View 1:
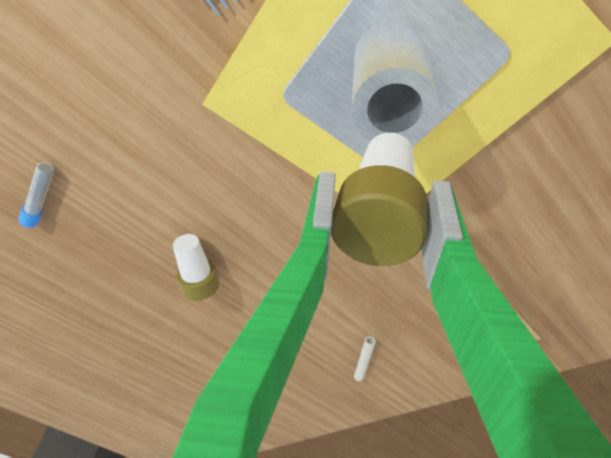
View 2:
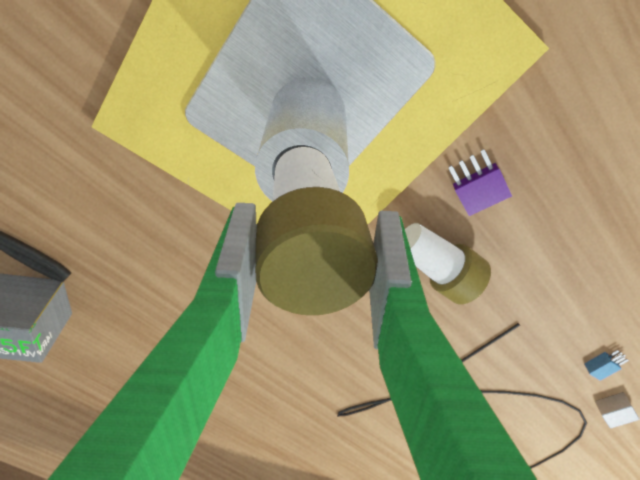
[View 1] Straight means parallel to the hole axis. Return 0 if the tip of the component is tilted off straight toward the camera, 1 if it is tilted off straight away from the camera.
1
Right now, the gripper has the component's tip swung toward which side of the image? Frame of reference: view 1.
Right
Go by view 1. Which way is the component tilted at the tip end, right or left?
Right
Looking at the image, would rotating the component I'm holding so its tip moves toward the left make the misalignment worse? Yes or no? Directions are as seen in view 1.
No
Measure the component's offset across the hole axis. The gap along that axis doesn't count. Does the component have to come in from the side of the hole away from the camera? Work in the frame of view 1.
Yes
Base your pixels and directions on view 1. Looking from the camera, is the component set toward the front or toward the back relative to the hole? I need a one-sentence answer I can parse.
It is set toward the back.
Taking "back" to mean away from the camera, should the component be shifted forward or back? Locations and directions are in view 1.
forward
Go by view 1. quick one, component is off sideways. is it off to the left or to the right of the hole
to the left
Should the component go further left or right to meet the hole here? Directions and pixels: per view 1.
right
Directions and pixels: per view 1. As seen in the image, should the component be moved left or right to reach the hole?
Right
